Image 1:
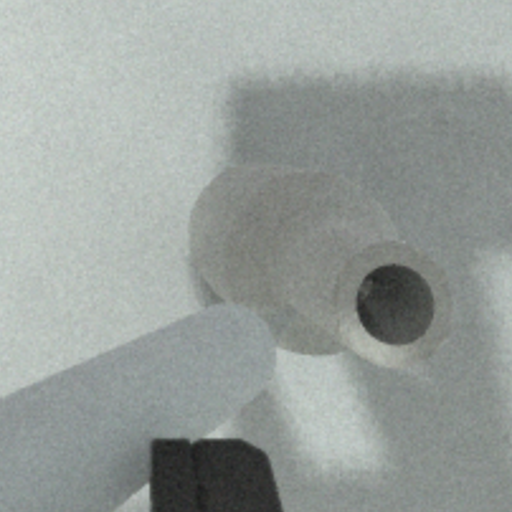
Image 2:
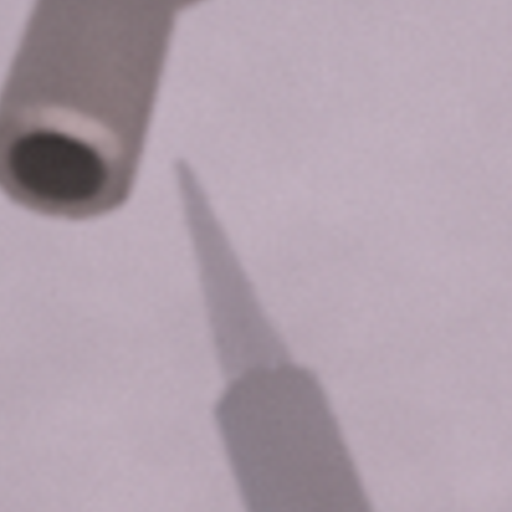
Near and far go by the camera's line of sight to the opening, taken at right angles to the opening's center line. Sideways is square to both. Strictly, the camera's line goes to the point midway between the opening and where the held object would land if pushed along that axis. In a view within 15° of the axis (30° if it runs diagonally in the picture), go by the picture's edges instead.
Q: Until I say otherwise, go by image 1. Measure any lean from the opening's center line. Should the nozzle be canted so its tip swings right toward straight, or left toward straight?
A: Left
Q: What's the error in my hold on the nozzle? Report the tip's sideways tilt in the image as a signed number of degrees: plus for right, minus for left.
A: 21°
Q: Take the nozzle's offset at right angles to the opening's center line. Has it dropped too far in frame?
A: Yes
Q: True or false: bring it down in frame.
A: False
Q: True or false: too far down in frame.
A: True
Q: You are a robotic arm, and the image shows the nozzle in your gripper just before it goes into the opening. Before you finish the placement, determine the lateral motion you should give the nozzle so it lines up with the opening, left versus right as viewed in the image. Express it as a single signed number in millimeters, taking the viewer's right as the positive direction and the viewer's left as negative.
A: +10.6 mm
